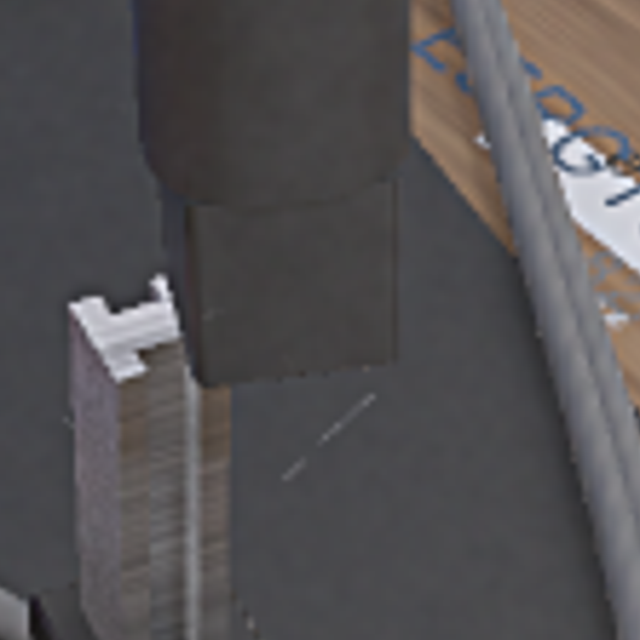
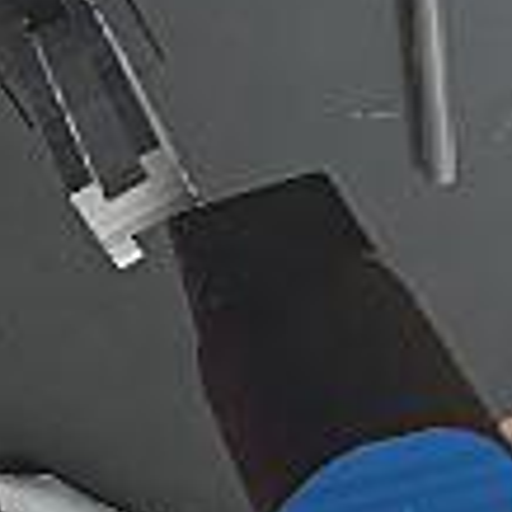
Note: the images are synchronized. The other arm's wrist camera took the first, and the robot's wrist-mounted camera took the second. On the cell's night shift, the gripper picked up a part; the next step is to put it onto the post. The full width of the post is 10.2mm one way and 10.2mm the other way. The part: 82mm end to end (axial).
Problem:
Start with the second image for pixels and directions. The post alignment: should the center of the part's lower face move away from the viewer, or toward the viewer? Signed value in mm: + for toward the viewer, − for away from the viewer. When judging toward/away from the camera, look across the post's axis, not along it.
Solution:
+8.3
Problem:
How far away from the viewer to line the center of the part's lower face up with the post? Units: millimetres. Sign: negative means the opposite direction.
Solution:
-8.3
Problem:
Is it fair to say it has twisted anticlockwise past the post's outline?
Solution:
No
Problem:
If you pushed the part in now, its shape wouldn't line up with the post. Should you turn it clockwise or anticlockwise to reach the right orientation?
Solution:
Turn it anticlockwise.
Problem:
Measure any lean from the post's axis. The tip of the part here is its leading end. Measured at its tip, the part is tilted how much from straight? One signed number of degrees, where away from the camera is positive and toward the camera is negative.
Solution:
+6°
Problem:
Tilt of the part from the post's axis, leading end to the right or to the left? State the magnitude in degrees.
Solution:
0°
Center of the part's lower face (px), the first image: (280, 316)
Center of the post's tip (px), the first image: (148, 325)
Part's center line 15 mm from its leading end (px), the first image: (275, 166)
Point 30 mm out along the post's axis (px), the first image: (144, 46)
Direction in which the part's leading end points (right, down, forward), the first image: [0.12, 0.80, 0.59]
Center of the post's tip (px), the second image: (140, 207)
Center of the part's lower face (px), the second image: (264, 261)
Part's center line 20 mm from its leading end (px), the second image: (316, 360)
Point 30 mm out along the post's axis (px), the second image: (221, 381)
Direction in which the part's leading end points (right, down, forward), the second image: [-0.38, -0.47, 0.80]
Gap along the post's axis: 5.8 mm
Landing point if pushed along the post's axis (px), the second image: (248, 232)
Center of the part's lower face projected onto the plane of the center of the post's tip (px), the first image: (278, 366)
